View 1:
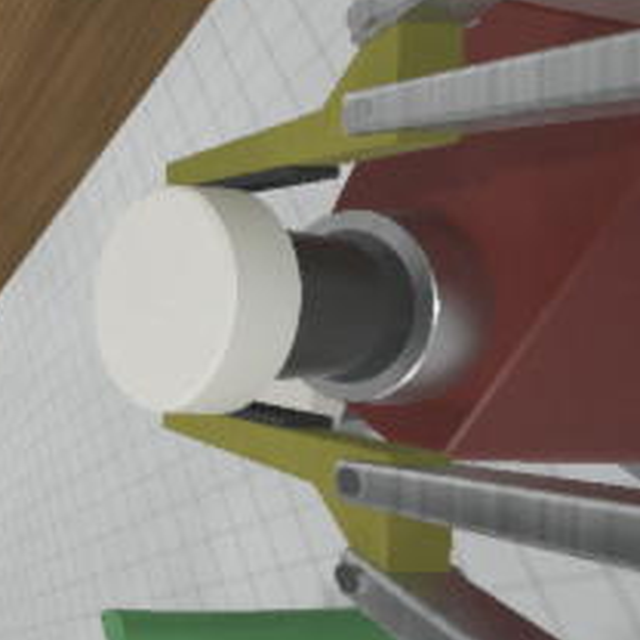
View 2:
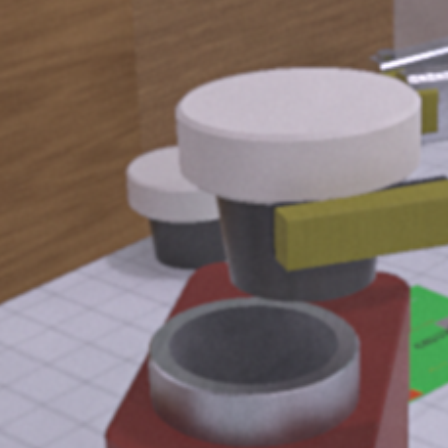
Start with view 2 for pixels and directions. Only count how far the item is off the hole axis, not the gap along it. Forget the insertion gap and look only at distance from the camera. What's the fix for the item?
Move it toward the camera.
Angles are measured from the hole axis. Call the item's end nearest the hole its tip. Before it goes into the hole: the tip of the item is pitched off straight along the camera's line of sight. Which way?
Toward the lens
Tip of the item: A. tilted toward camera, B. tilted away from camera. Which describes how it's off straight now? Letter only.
A
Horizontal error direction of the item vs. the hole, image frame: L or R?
R
